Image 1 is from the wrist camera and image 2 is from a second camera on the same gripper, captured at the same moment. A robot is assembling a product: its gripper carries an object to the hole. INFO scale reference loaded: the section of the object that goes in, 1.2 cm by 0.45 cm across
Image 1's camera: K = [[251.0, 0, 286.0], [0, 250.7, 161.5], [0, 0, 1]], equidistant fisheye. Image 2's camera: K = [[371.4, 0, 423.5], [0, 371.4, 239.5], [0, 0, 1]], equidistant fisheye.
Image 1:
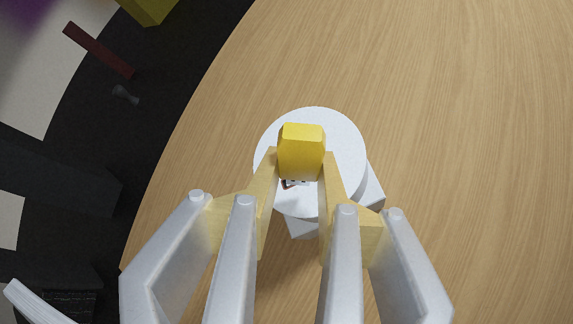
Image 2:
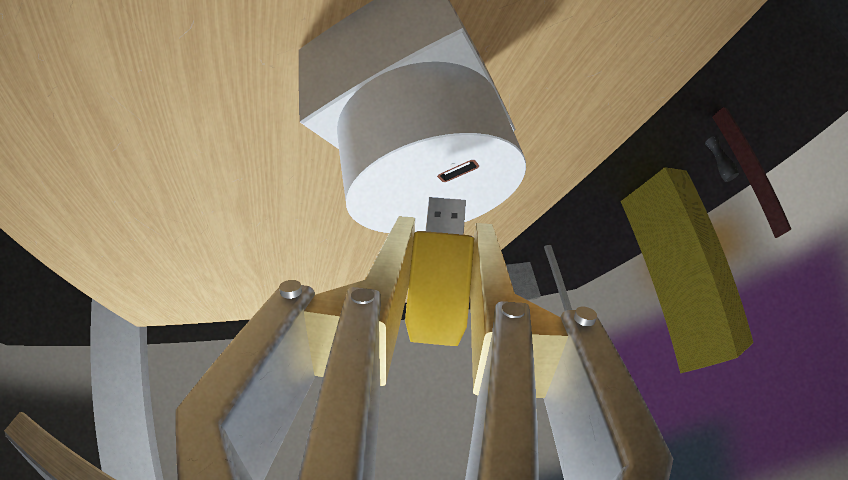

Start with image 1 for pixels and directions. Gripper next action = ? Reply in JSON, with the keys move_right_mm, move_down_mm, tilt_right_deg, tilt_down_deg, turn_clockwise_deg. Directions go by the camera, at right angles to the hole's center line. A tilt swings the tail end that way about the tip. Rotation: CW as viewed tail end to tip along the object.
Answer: {"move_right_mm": -6.8, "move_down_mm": -4.2, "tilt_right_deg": -19, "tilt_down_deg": 9, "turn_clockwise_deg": -24}

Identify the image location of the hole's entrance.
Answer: [293, 180]

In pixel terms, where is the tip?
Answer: [298, 181]

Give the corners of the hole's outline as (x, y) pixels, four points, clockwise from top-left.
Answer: [281, 180], [301, 171], [304, 179], [284, 188]

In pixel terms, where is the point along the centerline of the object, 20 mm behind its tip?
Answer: [299, 164]

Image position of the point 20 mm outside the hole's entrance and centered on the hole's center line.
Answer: [280, 170]

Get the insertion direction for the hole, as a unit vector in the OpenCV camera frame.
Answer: [0.34, 0.30, 0.89]

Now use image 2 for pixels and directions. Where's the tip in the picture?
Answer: [447, 199]

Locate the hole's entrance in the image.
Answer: [458, 171]

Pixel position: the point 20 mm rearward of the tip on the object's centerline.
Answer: [441, 261]

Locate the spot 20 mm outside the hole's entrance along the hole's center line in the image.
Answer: [474, 221]

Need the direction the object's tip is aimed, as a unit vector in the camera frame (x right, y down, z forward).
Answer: [0.10, -0.98, 0.19]

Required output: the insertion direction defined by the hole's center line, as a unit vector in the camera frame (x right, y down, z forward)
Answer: [-0.22, -0.90, 0.37]

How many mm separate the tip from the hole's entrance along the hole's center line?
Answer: 12.0 mm

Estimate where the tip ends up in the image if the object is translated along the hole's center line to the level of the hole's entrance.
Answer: [438, 169]

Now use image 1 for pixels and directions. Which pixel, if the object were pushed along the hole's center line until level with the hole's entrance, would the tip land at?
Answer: [304, 186]

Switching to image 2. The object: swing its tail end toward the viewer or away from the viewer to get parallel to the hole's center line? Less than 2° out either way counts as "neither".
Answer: toward

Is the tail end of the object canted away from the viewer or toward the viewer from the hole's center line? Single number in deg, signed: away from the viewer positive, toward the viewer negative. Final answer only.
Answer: 8
